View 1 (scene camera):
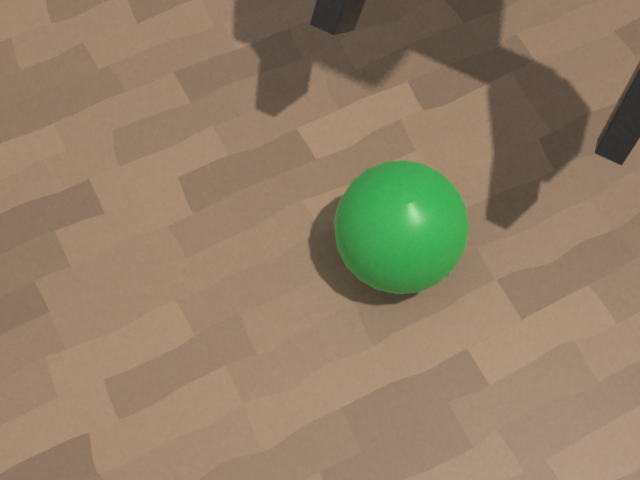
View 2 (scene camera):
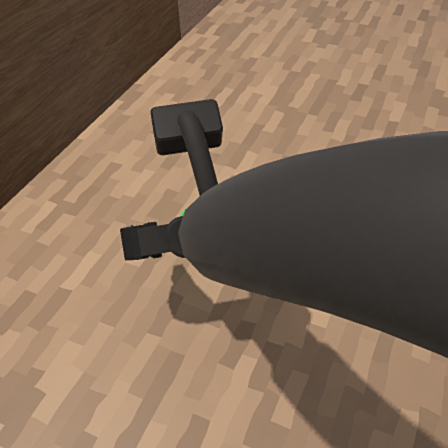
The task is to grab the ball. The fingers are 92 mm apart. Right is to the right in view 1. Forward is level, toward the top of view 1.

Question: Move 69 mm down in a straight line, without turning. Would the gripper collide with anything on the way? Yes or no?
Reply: Yes
